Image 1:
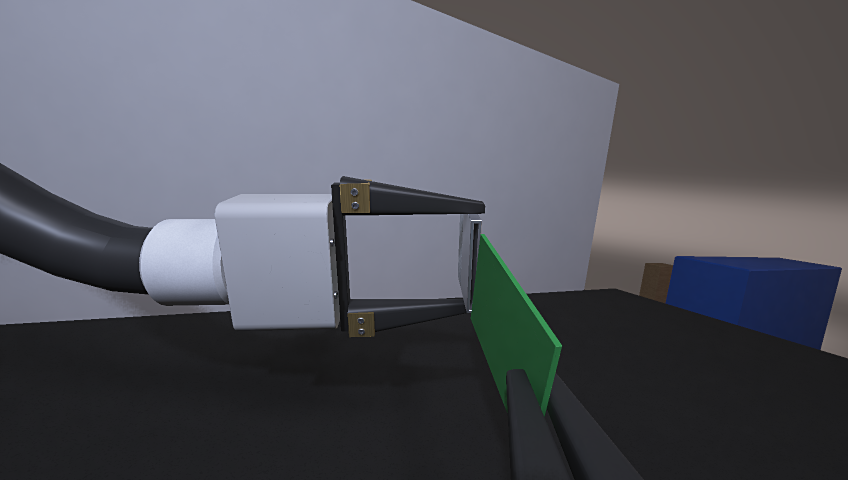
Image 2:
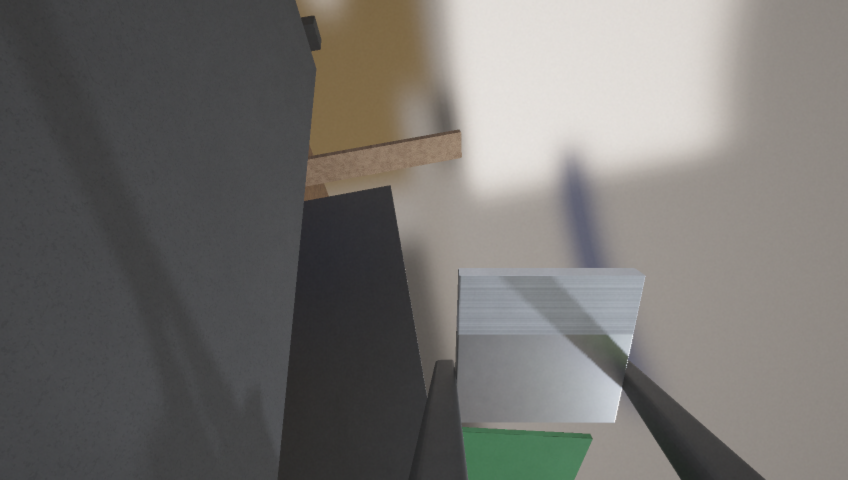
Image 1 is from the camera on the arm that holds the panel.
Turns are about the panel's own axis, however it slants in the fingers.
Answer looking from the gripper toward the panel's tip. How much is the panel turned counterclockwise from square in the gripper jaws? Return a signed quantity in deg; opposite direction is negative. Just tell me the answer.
-2
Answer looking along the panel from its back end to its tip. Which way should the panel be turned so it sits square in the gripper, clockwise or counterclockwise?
Counterclockwise
